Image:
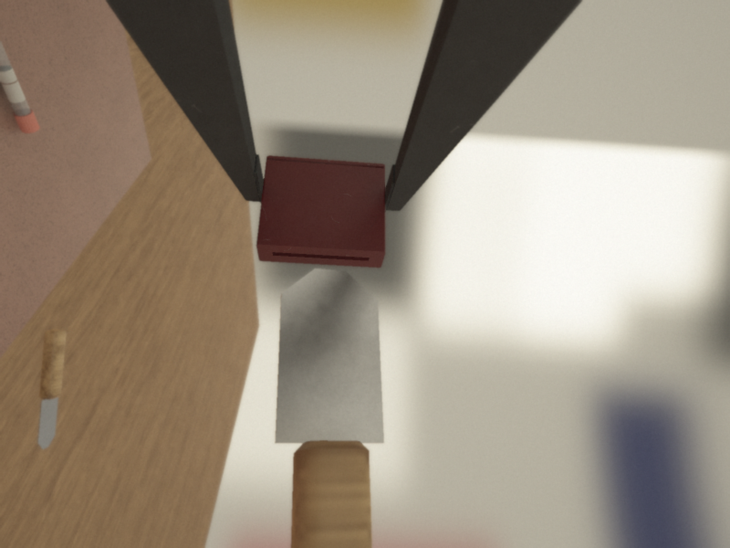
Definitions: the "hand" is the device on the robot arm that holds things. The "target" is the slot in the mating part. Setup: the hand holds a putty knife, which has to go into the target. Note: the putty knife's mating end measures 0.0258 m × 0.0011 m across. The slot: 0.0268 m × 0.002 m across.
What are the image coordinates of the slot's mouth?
(321, 256)
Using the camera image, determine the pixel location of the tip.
(330, 270)
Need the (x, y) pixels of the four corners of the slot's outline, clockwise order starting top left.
(272, 252), (369, 257), (368, 260), (272, 255)
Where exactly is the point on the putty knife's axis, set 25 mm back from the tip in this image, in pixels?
(330, 361)
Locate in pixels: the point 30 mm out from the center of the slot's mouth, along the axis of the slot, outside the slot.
(315, 362)
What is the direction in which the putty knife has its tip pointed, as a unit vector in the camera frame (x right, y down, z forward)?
[-0.03, -0.91, 0.42]
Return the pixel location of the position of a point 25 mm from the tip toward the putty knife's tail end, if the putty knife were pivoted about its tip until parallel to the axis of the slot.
(326, 360)
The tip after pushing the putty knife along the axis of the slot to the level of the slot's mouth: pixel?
(331, 252)
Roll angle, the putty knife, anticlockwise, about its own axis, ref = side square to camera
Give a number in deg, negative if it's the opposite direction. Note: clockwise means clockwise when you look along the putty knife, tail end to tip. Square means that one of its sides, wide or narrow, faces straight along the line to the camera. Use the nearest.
-13
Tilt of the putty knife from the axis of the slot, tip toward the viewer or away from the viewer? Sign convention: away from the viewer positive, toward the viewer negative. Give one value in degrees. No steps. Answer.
0
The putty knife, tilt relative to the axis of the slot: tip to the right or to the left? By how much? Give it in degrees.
3° left
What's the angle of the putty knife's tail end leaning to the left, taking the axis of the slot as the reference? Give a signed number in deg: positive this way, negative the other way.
-3
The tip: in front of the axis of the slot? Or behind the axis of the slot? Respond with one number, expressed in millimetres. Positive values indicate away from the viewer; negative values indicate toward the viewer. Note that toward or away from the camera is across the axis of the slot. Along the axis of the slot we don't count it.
-3.0
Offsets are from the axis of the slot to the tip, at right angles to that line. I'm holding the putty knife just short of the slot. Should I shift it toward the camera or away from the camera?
I should shift it away from the camera.
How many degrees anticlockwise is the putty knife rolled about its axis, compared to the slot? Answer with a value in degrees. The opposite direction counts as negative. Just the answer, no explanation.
-10
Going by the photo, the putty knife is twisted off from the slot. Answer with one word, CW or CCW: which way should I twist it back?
CCW
